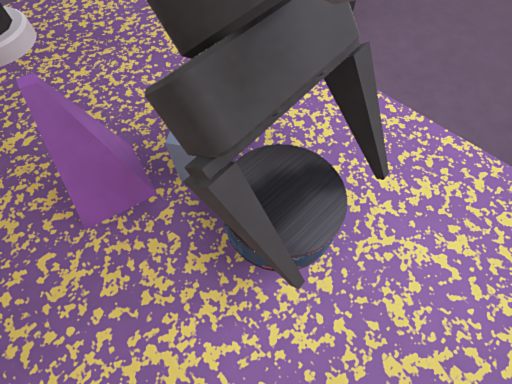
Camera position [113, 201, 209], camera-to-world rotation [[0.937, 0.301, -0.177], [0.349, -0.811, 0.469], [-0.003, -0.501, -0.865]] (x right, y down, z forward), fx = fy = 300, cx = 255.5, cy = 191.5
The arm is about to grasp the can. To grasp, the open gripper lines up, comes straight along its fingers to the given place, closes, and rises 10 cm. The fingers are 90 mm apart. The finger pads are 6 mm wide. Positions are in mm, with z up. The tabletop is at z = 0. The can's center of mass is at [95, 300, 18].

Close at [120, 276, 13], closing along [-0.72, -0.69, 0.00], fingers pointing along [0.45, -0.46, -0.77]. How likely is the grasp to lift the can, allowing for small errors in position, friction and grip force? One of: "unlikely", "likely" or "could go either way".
likely
